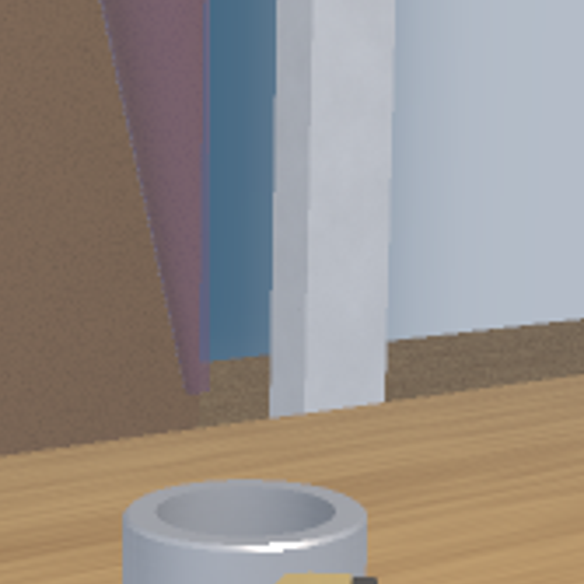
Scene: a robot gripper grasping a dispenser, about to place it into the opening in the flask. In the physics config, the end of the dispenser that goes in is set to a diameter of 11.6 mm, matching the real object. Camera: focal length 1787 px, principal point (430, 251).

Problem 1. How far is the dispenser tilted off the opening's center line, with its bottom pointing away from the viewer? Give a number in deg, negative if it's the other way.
-9
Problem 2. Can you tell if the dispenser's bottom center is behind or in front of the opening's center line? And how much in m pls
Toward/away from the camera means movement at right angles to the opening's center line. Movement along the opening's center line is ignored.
0.0144 m behind
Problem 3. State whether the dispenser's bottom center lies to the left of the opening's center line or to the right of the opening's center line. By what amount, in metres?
0.0045 m left
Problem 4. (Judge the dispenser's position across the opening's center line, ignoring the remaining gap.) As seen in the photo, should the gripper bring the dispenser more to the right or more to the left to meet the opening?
It should bring it more to the right.
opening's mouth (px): (246, 510)
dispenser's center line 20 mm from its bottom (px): (175, 180)
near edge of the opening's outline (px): (247, 536)
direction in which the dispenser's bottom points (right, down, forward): [0.11, 0.99, -0.01]
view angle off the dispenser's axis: 87°
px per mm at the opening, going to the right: 11.6
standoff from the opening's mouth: 0.0073 m
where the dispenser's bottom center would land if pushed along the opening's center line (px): (197, 467)
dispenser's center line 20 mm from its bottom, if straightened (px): (200, 180)
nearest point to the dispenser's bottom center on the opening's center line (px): (247, 428)
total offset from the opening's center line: 0.0151 m
